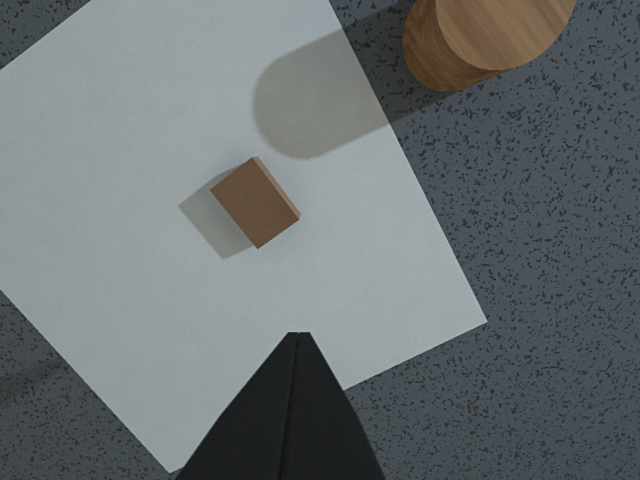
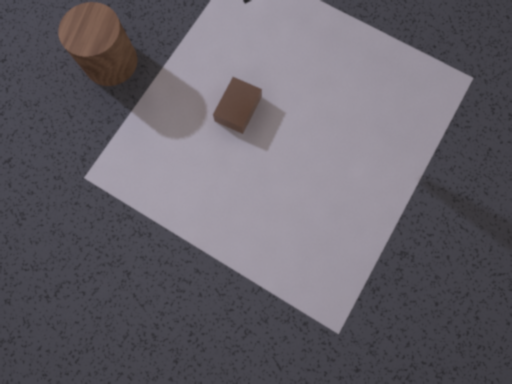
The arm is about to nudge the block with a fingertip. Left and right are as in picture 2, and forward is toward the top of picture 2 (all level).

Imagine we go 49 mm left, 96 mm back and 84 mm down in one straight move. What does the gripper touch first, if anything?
Nothing
